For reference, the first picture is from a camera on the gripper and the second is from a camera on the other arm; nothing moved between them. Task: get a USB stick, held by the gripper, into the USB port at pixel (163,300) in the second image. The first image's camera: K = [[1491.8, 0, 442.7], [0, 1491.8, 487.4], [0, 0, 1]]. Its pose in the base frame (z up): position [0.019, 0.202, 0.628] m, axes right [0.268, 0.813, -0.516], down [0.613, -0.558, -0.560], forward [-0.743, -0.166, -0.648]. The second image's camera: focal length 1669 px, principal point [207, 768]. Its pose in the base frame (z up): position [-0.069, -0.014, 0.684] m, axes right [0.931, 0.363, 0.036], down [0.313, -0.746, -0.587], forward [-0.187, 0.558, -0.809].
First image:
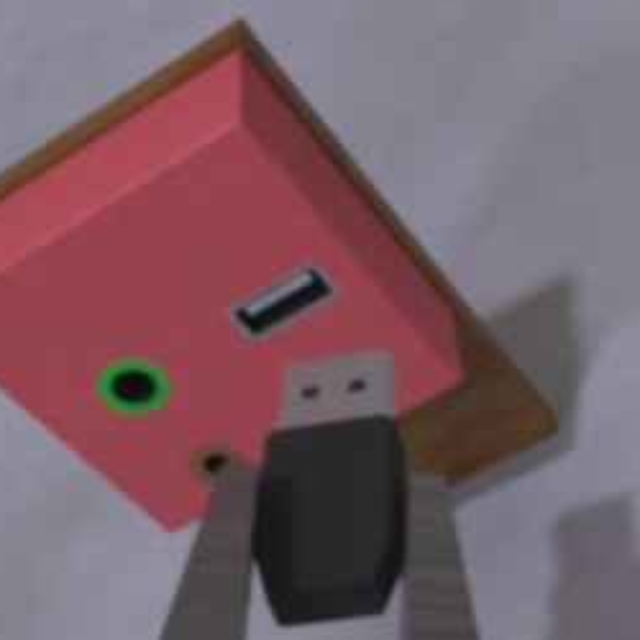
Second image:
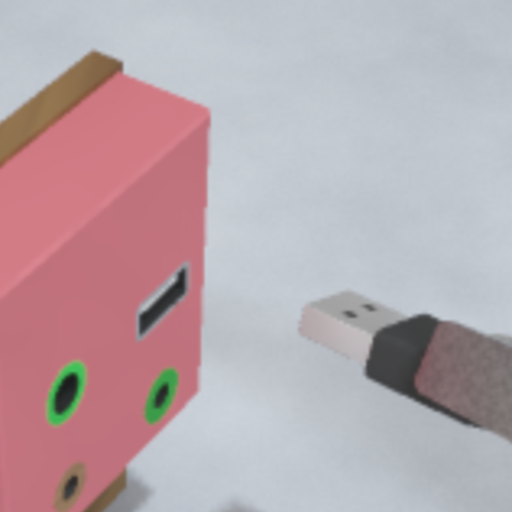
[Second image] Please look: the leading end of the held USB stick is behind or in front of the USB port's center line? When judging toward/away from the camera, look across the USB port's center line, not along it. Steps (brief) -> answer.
The second image: tip at [322, 310], USB port at [163, 300]
The first image: tip at [341, 370], USB port at [283, 302]
Let g be the gap along the axis, d the offset away from the second image's camera, and s the offset downward in the second image
s ≈ -7.6 mm
In the second image it looks 21.3 mm out along the axis: 0.9 g + 0.43 d + 0.01 s = 21.3
In the first image it looks 6.2 mm across the axis (right is positive): 0.99 d - 0.15 s = 6.2
Solving: g = 21.3 mm, d = 5.1 mm
Answer: Behind
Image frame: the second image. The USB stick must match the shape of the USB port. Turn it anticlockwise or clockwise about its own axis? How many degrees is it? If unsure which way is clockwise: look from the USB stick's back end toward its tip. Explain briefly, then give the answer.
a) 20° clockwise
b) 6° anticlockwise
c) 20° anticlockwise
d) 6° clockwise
Across its tip, its midline runs from [318, 325] to [326, 295]
Matched to the USB port, that would run from [321, 323] to [323, 297]
So it's rolled about 20° clockwise
Answer: c
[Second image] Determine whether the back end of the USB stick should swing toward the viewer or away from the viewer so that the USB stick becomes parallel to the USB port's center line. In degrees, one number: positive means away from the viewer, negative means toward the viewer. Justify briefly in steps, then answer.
Tip at [322, 310]
10 mm back along its center line: [381, 338]
If it were straight, that would be at [384, 337]
The difference has a component of 2.1 px toward the viewer
At about 2.21 px/mm, that's 2.1 / 2.21 = 1.0 mm
Its back end leans asin(1.0 / 10) = 6° that way, so its tip points away from the viewer
Answer: 6
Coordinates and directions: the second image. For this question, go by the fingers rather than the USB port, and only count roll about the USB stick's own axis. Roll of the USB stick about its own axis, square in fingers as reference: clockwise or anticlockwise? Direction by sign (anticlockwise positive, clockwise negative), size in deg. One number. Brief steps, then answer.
Across its tip, its midline runs from [318, 325] to [326, 295]
Square in the fingers, that would run from [316, 326] to [328, 295]
So it's rolled about 17° anticlockwise
Answer: 17
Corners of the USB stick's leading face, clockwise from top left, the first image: [284, 363], [388, 347], [396, 376], [295, 392]
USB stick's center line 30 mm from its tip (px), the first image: [328, 569]
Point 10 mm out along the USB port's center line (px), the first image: [285, 353]
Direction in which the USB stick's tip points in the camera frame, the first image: [0.00, -0.72, 0.70]
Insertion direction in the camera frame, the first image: [-0.10, -0.71, 0.70]
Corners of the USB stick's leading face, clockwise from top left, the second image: [304, 303], [348, 288], [340, 318], [296, 333]
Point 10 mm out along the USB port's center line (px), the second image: [221, 327]
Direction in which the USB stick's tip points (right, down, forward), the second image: [-0.79, -0.48, 0.37]
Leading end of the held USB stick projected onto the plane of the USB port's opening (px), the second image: [196, 256]
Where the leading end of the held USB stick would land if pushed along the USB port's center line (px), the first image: [331, 257]
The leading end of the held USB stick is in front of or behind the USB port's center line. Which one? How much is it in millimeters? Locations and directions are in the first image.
In front, 6.6 mm
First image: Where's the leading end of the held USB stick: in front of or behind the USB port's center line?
In front
